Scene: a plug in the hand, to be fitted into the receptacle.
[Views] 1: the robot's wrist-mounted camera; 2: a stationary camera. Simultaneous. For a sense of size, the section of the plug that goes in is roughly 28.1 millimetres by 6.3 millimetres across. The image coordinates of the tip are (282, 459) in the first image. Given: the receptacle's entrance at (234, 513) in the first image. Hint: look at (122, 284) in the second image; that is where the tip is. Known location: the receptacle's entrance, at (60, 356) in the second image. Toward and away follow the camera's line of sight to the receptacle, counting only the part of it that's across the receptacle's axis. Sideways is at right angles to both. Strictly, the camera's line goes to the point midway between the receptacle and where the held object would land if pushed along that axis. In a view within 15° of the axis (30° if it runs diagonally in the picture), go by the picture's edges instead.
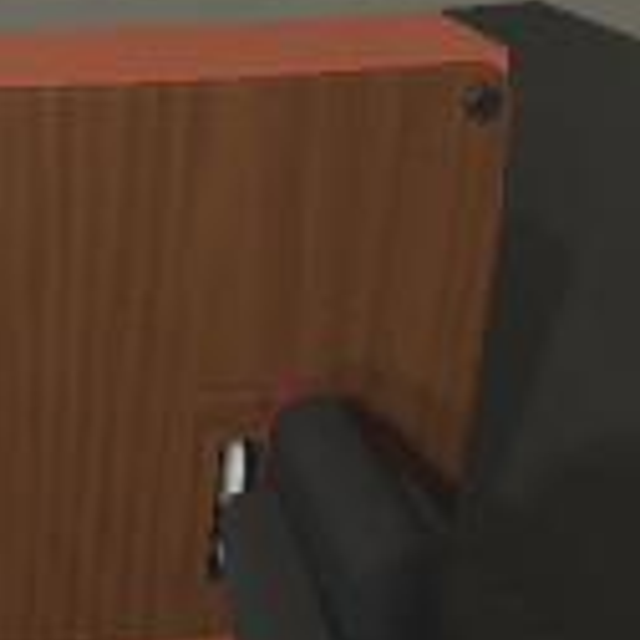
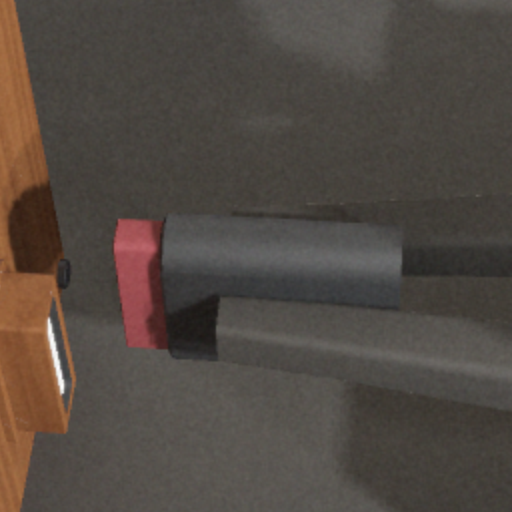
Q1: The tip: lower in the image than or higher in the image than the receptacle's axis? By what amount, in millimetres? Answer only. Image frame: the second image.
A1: 12.3 mm higher

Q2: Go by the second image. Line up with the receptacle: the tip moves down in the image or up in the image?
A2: down

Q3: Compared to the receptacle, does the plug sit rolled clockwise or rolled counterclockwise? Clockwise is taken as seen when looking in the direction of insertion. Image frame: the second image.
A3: clockwise

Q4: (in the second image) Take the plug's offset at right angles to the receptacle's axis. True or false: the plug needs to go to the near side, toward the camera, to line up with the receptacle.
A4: False

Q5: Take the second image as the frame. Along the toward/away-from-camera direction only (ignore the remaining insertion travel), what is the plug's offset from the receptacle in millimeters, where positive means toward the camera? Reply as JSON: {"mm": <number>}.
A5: {"mm": 13.7}
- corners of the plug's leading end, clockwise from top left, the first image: (273, 378), (316, 375), (290, 533), (249, 536)
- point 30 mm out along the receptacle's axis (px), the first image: (279, 634)
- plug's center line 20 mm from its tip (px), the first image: (320, 539)
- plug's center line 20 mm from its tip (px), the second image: (245, 291)
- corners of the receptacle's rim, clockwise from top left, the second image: (53, 292), (72, 383), (66, 417), (46, 327)
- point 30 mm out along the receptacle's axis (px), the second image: (237, 367)
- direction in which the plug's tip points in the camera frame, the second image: [-1.00, -0.05, 0.08]
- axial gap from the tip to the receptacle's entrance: 11.8 mm
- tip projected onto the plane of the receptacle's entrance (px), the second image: (50, 280)
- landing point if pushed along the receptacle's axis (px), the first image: (263, 418)
